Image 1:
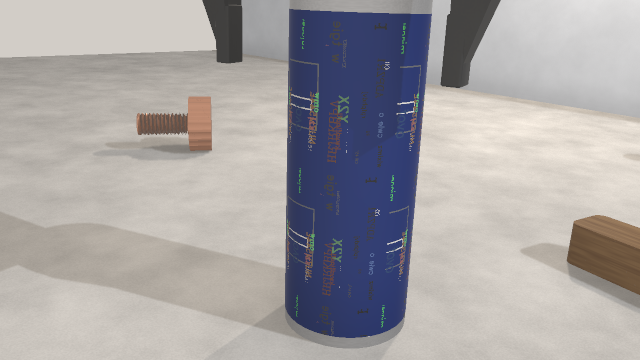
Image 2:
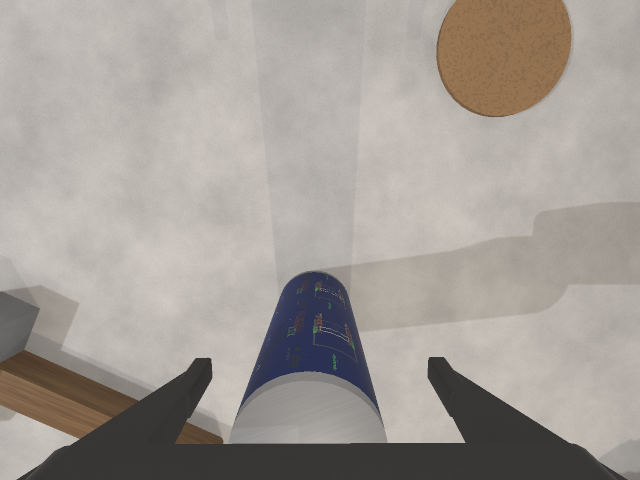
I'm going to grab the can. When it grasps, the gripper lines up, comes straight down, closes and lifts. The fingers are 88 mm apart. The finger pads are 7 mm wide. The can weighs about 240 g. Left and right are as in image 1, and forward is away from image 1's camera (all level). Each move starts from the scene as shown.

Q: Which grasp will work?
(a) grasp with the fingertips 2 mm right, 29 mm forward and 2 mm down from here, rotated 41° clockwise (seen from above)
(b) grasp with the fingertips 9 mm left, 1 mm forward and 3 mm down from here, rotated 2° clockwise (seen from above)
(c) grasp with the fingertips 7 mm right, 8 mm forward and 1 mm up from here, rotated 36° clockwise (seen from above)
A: (c)

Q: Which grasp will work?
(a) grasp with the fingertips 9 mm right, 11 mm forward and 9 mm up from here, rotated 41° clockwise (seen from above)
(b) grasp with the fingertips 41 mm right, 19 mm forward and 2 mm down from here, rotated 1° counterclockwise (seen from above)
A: (a)

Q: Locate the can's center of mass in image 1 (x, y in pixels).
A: [351, 169]

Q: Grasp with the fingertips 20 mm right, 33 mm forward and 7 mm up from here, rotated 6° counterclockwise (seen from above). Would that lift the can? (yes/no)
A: no

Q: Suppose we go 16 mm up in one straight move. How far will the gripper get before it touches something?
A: All the way

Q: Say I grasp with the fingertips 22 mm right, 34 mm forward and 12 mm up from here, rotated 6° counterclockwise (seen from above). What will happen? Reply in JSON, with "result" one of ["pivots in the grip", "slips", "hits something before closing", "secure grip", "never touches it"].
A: {"result": "slips"}

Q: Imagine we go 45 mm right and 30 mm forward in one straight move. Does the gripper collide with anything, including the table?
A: No.

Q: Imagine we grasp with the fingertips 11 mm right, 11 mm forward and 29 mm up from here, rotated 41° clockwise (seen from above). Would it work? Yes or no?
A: No
